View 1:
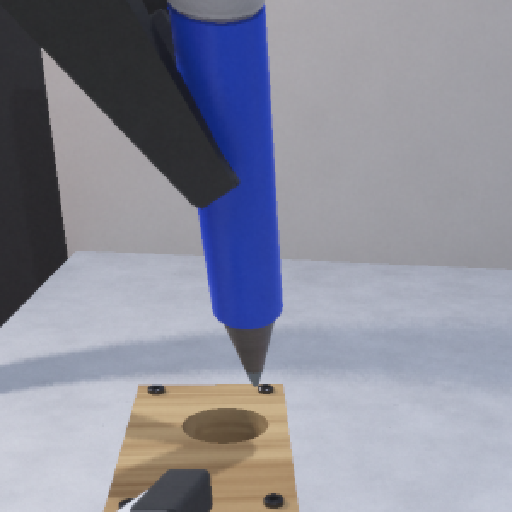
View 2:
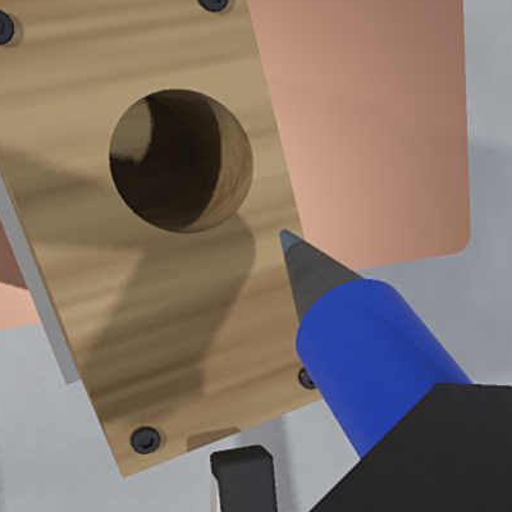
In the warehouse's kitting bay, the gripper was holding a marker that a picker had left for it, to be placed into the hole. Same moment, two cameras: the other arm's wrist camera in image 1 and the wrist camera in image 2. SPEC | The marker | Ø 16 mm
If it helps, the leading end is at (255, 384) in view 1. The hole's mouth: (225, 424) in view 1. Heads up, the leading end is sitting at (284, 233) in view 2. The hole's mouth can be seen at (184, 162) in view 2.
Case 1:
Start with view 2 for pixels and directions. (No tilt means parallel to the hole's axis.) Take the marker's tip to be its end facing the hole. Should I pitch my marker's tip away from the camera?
Yes.
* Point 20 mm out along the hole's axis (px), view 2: (218, 170)
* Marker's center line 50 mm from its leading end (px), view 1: (238, 212)
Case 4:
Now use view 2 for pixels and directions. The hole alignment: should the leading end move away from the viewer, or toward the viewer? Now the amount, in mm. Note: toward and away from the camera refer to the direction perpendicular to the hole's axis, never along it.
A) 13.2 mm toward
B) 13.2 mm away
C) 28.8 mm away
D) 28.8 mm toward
A
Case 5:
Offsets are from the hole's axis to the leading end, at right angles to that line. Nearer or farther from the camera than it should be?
farther
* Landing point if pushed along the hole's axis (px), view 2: (251, 221)
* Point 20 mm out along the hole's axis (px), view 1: (222, 355)
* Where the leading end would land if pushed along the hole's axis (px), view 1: (257, 443)
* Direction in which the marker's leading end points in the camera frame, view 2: [-0.48, -0.60, 0.64]
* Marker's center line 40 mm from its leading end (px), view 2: (402, 399)
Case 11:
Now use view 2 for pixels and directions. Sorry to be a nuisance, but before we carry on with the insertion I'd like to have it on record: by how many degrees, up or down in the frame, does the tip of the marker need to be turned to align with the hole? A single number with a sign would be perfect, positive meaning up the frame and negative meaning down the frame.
-21°
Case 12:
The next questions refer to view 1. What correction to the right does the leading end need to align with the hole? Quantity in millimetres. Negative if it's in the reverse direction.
-8.0
